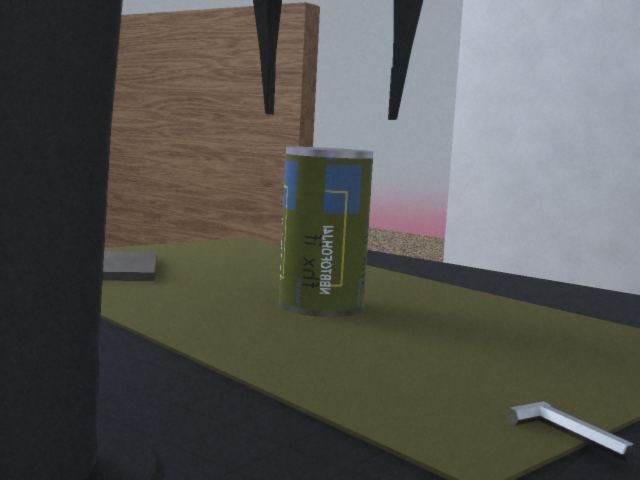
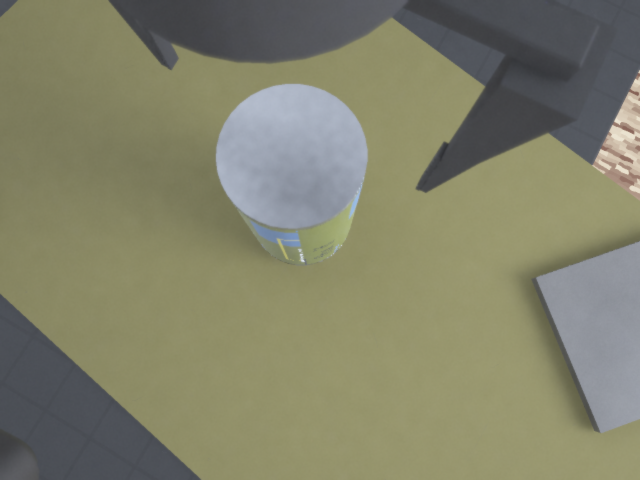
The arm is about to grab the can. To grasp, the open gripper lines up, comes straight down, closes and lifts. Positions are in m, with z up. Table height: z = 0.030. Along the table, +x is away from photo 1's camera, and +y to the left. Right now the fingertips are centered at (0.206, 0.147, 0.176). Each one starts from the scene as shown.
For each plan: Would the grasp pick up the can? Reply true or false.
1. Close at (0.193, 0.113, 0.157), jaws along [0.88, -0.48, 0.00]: false
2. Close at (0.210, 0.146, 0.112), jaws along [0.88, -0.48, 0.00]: true
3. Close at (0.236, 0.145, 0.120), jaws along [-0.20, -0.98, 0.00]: false
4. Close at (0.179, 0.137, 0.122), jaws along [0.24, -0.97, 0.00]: false
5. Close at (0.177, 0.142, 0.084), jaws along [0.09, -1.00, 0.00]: false
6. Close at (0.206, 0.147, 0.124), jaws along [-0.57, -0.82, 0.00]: true
